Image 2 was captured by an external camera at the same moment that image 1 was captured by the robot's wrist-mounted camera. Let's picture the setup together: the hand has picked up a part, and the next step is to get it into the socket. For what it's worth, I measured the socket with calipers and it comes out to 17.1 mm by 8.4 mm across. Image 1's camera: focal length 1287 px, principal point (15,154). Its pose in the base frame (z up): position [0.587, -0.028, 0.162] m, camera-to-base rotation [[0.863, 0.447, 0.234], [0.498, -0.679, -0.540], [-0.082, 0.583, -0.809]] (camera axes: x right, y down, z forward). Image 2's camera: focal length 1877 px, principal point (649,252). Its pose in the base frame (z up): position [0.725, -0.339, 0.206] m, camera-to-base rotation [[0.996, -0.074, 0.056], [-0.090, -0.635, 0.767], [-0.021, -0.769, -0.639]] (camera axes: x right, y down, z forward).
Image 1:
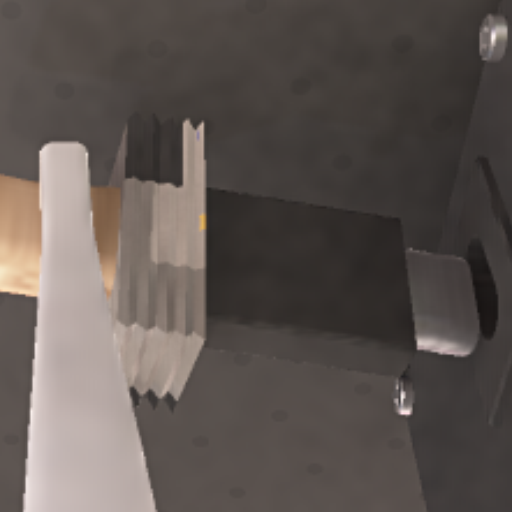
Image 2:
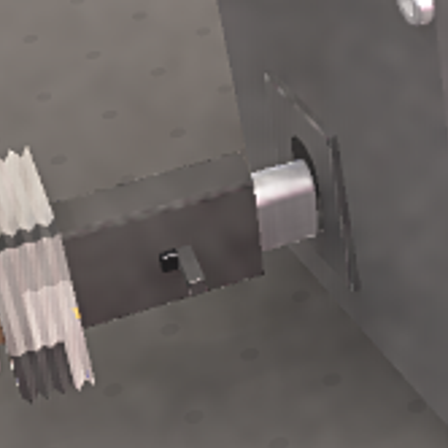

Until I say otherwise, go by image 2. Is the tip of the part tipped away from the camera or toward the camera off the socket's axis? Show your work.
If it were straight, the part would be seen about 73° from end-on
It's seen about 79° from end-on
Its tail end leans 79 - 73 = 6° away from the camera, so its tip points toward the camera
=> toward
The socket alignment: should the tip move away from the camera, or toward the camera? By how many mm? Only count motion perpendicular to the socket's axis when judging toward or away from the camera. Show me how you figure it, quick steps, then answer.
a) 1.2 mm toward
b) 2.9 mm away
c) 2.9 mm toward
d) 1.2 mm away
Image 2: tip at (309,197), socket at (307,184)
Image 1: tip at (465,306), socket at (481,286)
Let g be the gap along the axis, d the offset away from image 2's camera, and s the offset downward in image 2
s ≈ 2.1 mm
In image 2 it looks 0.5 mm out along the axis: 0.96 g + 0.29 d = 0.5
In image 1 it looks 2.8 mm across the axis (down is positive): -1.0 d - 0.03 s = 2.8
Solving: g = 1.4 mm, d = -2.9 mm
=> b
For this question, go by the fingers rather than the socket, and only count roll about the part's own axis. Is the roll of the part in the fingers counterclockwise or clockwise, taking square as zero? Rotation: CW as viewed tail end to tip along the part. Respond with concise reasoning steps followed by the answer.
Across its tip, its midline runs from (303,184) to (316,211)
Square in the fingers, that would run from (303,187) to (316,208)
So it's rolled about 13° clockwise
=> clockwise
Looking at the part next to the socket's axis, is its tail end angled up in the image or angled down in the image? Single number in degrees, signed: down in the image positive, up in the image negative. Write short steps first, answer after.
Tip at (309,197)
30 mm back along its center line: (117,253)
If it were straight, that would be at (128,272)
The difference has a component of 21.8 px up in the image
At about 6.77 px/mm, that's 21.8 / 6.77 = 3.2 mm
Its tail end leans asin(3.2 / 30) = 6° that way, so its tip points down in the image
=> -6
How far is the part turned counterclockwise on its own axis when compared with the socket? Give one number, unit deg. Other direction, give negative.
-13
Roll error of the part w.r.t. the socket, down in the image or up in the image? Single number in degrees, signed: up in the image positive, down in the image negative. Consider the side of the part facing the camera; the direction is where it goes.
-13
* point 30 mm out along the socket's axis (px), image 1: (255,274)
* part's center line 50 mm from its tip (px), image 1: (102,248)
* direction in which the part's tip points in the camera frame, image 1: [0.99, 0.16, 0.04]
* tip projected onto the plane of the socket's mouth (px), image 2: (317,194)
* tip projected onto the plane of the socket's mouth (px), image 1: (476,307)
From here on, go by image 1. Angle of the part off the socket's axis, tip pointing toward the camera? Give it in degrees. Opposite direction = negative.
-6
